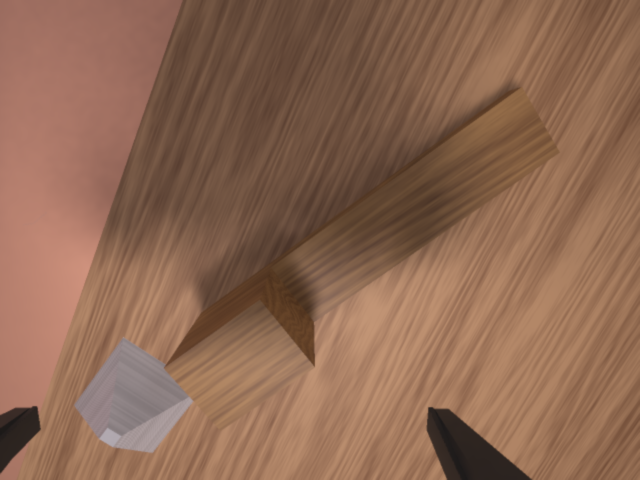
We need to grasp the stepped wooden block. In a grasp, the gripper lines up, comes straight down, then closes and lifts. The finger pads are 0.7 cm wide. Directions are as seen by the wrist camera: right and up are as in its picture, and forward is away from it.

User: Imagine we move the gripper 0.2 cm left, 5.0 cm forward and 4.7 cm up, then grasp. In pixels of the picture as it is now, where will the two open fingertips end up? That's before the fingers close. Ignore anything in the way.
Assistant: (124, 240) and (389, 244)

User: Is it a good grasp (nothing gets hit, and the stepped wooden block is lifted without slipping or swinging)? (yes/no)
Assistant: no

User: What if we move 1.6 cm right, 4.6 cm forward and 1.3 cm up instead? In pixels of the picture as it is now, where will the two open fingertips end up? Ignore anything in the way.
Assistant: (163, 330) and (436, 332)

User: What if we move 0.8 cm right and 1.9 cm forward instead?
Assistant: (106, 391) and (436, 392)
